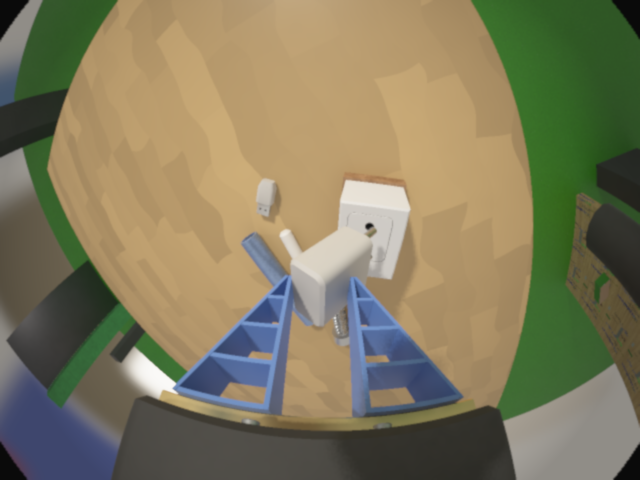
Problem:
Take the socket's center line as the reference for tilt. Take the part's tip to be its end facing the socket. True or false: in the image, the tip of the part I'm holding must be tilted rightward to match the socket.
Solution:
False

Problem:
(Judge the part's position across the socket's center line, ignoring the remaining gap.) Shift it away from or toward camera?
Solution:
Away

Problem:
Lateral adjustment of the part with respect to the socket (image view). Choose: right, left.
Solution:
Left

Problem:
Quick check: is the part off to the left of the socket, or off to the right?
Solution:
It's off to the right.
